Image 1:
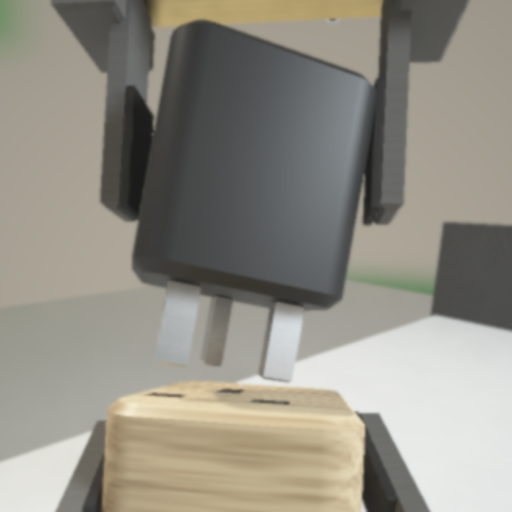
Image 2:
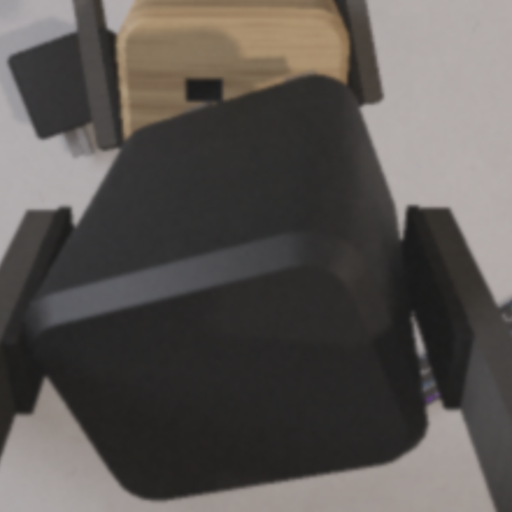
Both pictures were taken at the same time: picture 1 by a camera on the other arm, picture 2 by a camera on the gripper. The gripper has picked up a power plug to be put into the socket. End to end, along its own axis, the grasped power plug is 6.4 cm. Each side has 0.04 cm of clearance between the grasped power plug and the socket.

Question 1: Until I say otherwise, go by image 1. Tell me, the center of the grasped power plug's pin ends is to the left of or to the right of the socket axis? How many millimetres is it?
2.5 mm left

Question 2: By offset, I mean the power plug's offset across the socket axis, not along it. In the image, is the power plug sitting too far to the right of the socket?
No

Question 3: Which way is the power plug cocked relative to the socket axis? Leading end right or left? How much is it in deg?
7 degrees left

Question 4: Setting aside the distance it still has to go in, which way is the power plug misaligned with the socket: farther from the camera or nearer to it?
Nearer

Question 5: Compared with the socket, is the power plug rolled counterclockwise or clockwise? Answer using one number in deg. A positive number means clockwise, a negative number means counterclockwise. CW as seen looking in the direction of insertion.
-22

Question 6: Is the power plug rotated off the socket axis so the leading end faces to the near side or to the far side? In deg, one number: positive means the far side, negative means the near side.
1
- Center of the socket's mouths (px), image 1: (225, 393)
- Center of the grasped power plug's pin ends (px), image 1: (215, 367)
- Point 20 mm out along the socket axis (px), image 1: (230, 306)
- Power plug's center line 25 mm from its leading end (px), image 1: (234, 258)
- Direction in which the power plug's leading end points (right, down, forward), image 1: [-0.17, 0.99, 0.00]
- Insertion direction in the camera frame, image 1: [-0.05, 1.00, -0.02]
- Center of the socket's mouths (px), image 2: (256, 130)
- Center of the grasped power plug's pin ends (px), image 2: (268, 137)
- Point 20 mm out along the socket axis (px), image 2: (258, 181)
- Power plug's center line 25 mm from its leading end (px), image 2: (255, 207)
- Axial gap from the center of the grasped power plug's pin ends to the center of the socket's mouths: 6.0 mm
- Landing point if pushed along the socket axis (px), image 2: (267, 123)
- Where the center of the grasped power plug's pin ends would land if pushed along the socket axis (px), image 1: (214, 394)

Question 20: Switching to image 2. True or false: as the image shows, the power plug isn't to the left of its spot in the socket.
True

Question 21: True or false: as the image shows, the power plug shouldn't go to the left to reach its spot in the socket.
False
